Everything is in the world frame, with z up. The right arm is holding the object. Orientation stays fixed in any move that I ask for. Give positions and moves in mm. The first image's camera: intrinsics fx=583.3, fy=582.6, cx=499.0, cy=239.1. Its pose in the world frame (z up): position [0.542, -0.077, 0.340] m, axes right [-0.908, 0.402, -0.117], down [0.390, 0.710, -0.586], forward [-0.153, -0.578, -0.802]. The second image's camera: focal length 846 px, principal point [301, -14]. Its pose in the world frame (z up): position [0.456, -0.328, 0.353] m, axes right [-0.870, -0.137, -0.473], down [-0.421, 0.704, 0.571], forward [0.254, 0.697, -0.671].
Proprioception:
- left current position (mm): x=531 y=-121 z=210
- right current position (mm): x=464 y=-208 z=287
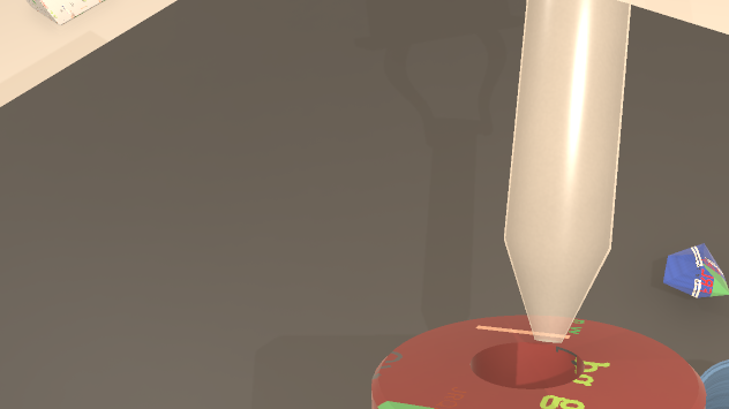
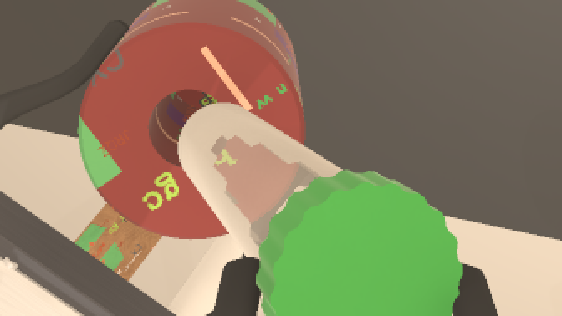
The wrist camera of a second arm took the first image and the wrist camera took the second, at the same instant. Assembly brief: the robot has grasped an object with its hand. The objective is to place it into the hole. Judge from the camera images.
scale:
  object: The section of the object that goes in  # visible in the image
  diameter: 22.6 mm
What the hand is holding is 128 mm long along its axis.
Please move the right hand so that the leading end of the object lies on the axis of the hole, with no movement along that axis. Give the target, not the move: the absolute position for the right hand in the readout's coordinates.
x=469 y=-207 z=290
